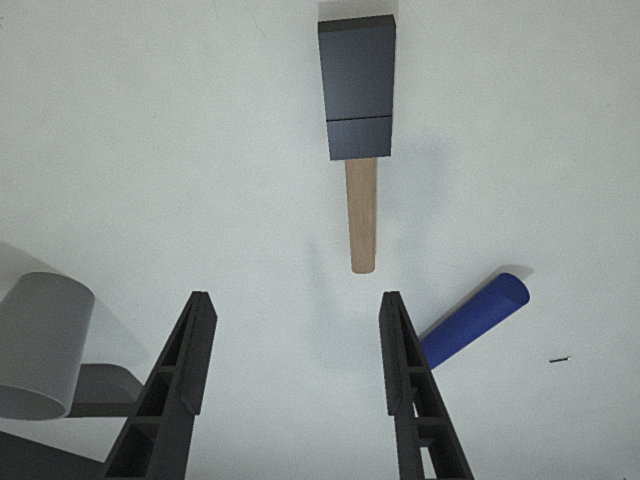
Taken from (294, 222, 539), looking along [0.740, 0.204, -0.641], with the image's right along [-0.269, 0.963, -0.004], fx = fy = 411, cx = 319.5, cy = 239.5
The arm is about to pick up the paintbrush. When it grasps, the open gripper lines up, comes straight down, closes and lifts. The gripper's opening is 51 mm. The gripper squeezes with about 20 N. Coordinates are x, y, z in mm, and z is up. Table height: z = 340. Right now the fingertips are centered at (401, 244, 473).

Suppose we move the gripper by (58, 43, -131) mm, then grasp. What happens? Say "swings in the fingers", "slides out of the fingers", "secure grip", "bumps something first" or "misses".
secure grip

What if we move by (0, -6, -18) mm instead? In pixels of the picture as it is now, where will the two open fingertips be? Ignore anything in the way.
(205, 254) and (359, 254)

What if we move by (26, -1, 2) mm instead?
(203, 347) and (350, 348)

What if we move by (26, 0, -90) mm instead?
(240, 171) and (343, 171)

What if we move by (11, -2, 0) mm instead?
(205, 320) and (361, 321)

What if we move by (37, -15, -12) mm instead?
(171, 319) and (304, 319)

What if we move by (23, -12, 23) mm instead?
(155, 403) and (322, 404)
